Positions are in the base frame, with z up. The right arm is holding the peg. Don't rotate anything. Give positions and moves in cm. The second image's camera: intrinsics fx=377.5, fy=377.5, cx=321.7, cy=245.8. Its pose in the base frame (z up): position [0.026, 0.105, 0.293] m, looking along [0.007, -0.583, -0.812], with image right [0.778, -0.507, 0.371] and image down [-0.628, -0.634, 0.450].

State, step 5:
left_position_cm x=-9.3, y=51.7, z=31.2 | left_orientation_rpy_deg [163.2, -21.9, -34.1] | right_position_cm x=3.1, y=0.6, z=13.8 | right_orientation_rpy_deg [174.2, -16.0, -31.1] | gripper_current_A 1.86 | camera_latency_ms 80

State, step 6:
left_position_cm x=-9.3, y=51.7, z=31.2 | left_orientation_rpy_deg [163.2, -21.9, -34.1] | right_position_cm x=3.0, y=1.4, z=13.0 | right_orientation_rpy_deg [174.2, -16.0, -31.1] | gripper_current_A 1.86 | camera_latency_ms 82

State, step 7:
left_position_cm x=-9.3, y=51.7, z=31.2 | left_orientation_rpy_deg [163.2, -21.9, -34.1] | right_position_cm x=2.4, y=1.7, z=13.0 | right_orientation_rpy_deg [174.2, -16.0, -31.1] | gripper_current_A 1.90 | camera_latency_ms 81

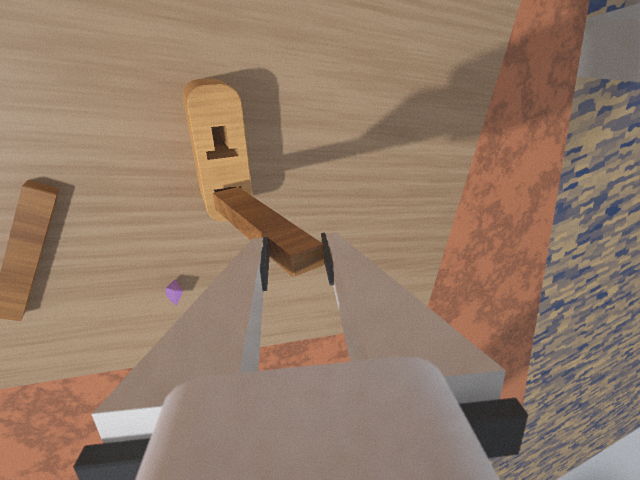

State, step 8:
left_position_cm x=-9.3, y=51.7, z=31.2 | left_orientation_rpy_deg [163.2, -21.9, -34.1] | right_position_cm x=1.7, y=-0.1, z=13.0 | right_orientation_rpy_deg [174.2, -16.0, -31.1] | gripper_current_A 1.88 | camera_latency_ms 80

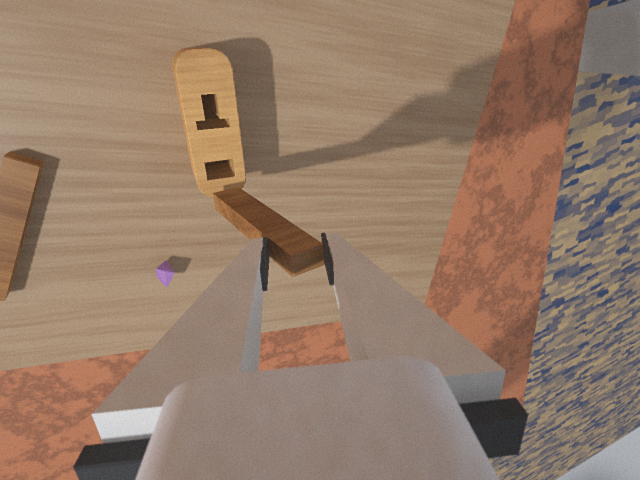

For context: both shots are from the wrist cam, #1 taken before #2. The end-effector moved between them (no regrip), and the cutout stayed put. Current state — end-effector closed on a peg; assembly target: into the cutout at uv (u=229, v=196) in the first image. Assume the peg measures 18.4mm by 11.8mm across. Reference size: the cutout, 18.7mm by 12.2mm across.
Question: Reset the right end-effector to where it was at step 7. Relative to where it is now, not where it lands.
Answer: x=0.7, y=1.8, z=0.0

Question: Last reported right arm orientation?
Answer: [174.2, -16.0, -31.1]

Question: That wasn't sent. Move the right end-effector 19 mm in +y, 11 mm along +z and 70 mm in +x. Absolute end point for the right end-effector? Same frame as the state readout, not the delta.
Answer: x=8.7, y=1.8, z=14.1
